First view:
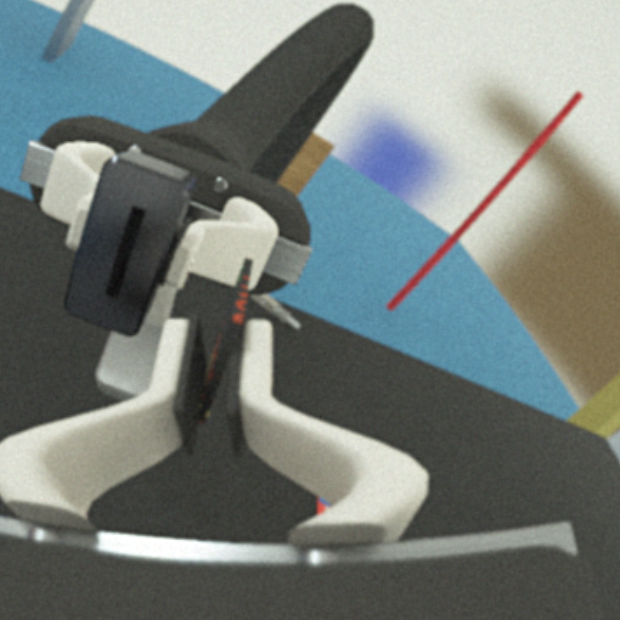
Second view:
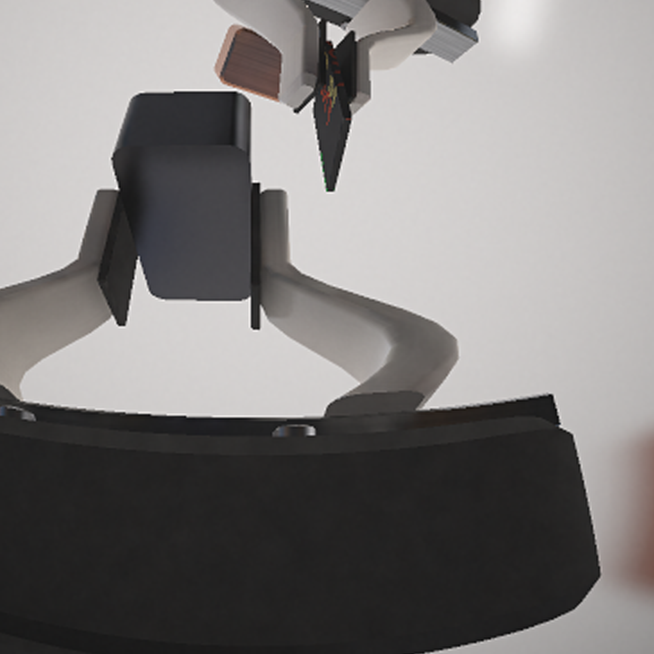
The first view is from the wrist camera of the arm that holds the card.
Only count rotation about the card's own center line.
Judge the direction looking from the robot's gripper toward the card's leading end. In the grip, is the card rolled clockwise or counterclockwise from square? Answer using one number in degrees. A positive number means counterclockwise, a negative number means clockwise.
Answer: -20
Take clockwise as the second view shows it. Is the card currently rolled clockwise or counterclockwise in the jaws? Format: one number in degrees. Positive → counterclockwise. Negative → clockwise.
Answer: +20
